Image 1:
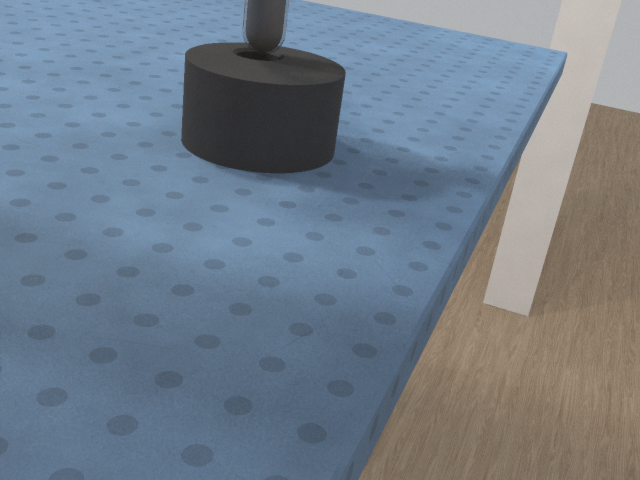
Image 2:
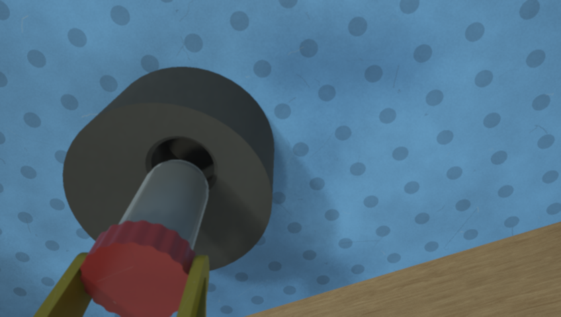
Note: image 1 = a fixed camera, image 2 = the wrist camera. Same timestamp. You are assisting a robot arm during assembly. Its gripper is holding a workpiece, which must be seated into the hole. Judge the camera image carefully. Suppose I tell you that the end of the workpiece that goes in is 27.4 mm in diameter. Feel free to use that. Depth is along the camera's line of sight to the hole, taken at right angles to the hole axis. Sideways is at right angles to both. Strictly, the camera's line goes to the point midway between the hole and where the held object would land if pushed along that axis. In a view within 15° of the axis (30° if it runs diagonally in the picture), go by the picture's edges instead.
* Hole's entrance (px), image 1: x=258, y=54
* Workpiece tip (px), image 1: x=262, y=53
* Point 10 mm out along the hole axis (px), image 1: x=260, y=38
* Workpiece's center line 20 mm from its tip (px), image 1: x=265, y=20
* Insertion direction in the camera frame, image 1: [-0.13, 0.89, 0.44]
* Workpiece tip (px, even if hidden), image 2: x=183, y=175
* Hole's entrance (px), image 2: x=181, y=168
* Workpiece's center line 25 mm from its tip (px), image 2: x=169, y=208
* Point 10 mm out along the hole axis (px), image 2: x=176, y=180
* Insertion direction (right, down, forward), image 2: [0.01, -0.49, 0.87]
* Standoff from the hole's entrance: 0.001 m
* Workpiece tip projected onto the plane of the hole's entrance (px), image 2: x=183, y=173
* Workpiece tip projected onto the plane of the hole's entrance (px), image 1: x=262, y=55
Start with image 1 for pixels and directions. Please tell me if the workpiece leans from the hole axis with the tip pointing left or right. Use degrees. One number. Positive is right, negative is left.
0
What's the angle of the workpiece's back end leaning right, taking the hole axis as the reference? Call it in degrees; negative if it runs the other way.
0
